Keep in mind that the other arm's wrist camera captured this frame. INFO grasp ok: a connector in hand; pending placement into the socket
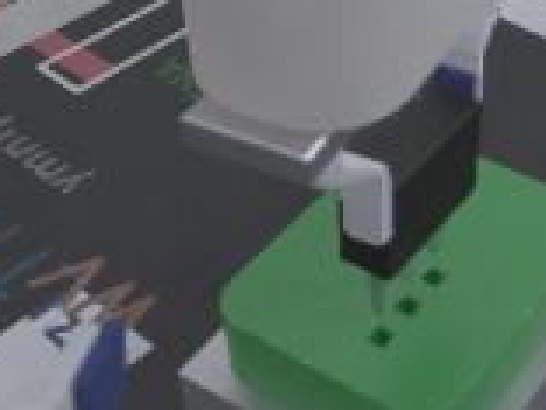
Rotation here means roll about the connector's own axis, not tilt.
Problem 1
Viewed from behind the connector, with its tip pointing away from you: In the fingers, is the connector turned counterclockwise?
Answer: No

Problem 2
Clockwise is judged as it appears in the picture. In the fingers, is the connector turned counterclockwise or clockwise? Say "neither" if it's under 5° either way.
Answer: Clockwise
